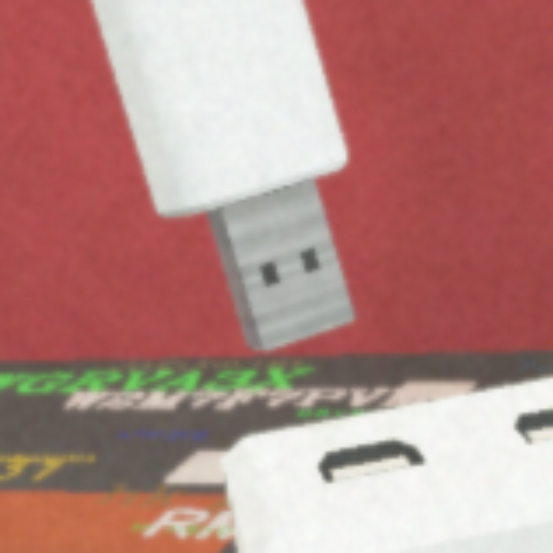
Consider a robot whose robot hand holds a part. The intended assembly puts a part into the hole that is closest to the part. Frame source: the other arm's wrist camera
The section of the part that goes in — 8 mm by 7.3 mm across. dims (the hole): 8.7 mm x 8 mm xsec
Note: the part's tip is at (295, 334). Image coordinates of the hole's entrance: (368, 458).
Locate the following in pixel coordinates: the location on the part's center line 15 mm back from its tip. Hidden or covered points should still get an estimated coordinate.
(242, 156)

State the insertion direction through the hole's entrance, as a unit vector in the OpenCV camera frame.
[0.16, 0.95, 0.25]

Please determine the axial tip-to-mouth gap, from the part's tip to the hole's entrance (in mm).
12

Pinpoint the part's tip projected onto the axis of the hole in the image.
(347, 322)

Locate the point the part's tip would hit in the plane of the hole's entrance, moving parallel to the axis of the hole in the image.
(318, 471)

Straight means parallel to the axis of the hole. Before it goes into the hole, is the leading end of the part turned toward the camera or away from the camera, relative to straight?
toward

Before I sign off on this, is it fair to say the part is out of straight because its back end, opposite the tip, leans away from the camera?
Yes

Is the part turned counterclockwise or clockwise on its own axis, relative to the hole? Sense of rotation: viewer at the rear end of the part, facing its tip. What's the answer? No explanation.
counterclockwise

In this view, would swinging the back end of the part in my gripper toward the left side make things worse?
Yes

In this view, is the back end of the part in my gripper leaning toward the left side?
Yes

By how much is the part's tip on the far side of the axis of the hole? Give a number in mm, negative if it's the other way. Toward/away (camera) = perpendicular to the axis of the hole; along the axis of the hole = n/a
-1
